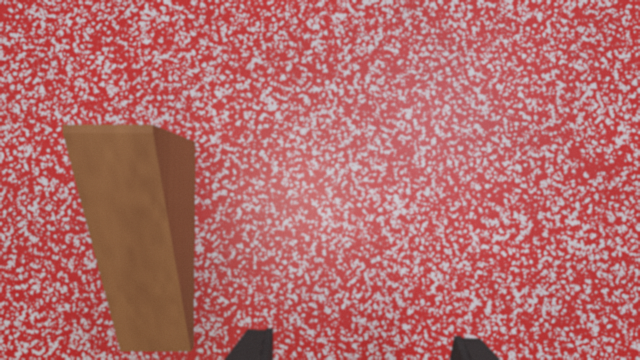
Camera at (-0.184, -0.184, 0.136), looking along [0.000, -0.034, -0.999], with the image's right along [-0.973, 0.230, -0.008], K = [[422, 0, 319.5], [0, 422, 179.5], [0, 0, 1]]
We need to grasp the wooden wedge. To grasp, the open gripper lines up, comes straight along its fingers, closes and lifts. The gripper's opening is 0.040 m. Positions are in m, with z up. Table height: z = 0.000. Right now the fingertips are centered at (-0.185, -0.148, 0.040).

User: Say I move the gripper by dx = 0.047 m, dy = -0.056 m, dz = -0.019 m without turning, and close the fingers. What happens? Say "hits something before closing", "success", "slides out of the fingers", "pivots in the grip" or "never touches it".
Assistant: success
